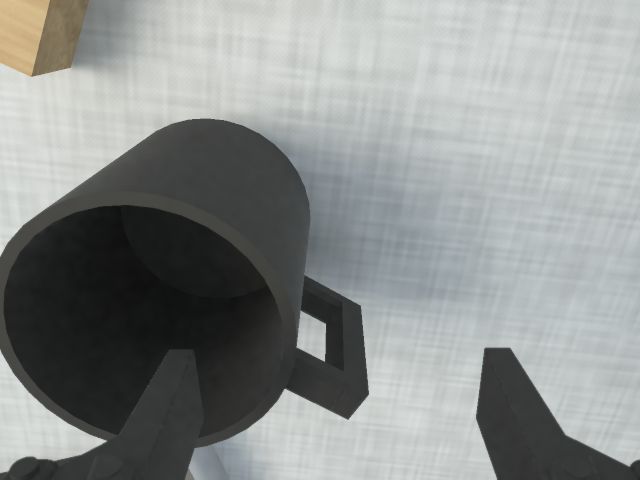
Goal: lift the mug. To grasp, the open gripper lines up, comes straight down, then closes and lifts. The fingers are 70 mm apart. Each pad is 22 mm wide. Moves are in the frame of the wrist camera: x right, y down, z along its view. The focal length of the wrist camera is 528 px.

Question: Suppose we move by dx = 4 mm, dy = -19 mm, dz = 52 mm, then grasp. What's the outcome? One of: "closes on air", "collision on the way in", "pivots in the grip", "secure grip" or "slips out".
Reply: secure grip

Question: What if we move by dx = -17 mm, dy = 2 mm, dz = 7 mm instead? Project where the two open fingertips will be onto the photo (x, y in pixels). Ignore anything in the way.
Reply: (139, 385) and (406, 384)

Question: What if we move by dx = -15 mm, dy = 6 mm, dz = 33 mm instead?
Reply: (175, 376) and (399, 375)

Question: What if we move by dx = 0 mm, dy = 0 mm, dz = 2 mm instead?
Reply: (201, 383) and (476, 382)
